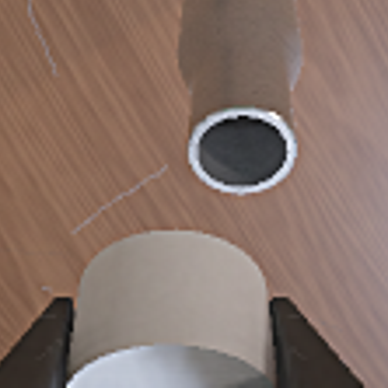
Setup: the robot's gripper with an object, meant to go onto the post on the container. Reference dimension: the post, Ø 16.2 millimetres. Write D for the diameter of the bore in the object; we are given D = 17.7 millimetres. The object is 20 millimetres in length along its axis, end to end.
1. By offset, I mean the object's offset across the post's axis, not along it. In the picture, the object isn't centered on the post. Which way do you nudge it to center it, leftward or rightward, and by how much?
Rightward, 8 mm

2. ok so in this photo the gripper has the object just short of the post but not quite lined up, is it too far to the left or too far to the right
too far to the left
